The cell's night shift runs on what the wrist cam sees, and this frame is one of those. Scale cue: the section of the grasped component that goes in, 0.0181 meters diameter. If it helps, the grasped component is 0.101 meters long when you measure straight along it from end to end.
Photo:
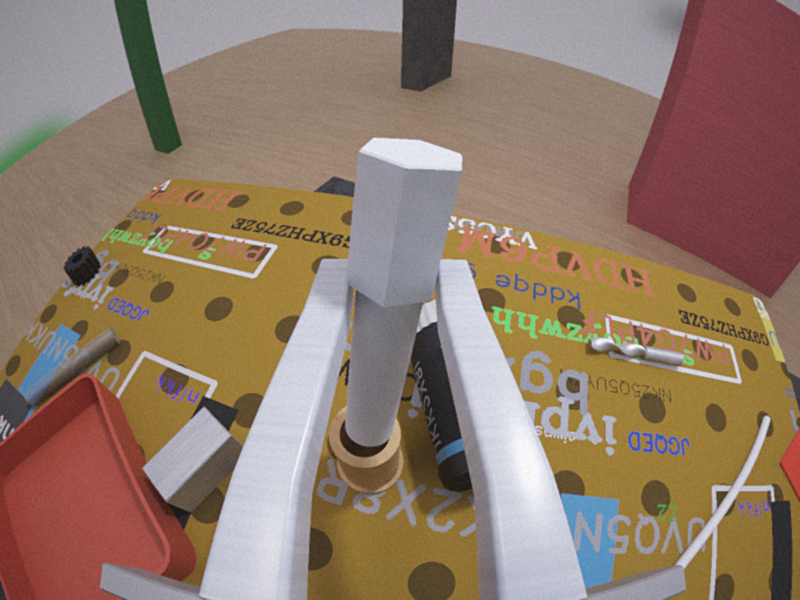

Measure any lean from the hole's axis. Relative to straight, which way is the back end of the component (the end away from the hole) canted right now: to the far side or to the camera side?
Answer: Far side
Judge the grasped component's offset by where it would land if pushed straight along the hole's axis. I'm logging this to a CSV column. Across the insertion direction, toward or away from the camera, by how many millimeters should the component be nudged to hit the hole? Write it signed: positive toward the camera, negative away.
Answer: 1.8
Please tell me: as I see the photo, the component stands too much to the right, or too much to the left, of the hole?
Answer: Too much to the right
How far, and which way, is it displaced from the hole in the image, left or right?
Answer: 2.2 mm right
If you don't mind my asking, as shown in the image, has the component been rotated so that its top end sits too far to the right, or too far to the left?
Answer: Its top end sits 10° too far to the right.
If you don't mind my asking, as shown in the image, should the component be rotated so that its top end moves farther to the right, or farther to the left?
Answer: Its top end should move 10° farther to the left.
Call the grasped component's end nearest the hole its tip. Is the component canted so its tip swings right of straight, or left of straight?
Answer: Left
